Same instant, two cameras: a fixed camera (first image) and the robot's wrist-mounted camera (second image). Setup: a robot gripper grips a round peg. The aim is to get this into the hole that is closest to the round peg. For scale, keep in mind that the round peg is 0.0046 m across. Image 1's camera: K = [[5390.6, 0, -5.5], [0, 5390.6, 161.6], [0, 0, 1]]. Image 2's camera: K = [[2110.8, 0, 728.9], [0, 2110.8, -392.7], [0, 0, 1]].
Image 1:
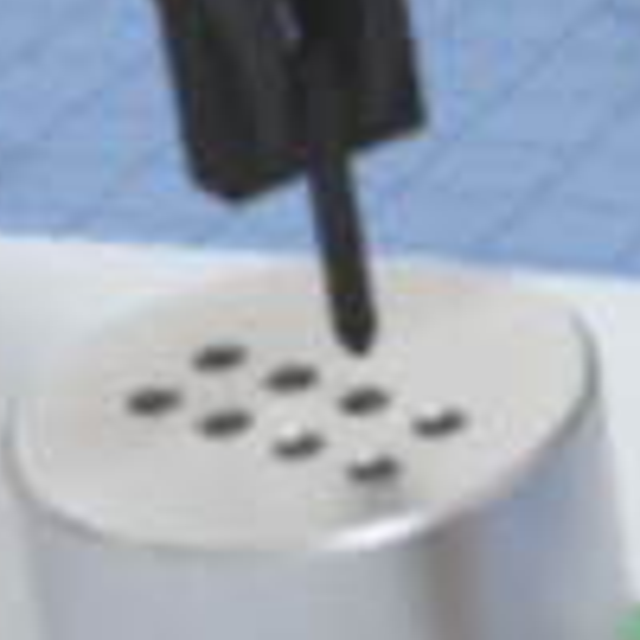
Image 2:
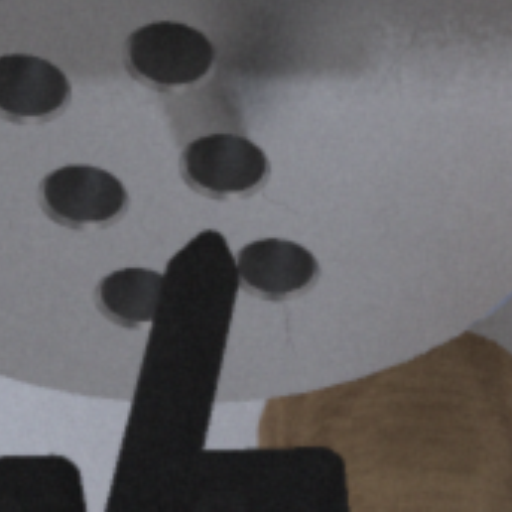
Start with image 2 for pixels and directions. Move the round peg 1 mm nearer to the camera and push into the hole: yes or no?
Yes. It's already straight, so go ahead.
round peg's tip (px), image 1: (360, 355)
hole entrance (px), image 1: (364, 400)
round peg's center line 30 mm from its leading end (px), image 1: (313, 84)
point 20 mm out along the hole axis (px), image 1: (332, 220)
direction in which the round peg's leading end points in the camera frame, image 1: [0.18, 0.87, 0.46]
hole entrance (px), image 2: (224, 167)
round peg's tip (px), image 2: (210, 239)
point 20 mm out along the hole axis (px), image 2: (166, 422)
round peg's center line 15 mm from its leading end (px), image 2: (163, 443)
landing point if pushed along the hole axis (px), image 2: (224, 177)
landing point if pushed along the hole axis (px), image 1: (368, 403)
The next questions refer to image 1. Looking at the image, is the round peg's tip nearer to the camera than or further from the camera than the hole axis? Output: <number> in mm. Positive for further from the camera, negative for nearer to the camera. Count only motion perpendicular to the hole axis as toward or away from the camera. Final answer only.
-1
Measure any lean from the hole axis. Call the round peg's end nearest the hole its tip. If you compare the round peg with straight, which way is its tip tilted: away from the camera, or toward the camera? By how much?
Away from the camera, 1.9 degrees
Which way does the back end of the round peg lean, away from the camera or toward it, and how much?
Toward the camera, 1.9 degrees.
